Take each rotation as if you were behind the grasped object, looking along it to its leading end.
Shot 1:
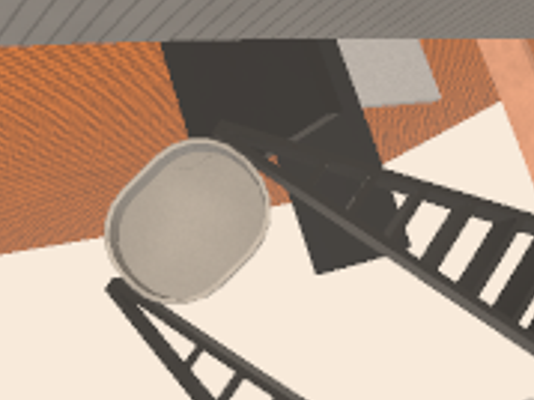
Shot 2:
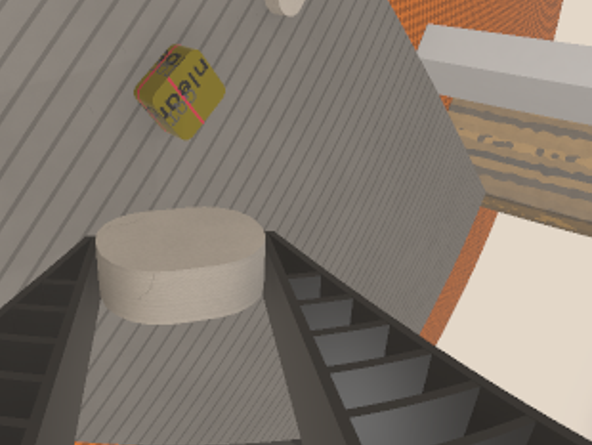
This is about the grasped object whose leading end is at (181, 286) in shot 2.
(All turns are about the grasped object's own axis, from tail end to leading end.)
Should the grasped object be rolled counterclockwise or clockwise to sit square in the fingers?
clockwise
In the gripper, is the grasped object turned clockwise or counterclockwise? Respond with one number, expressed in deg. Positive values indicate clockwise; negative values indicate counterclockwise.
-11
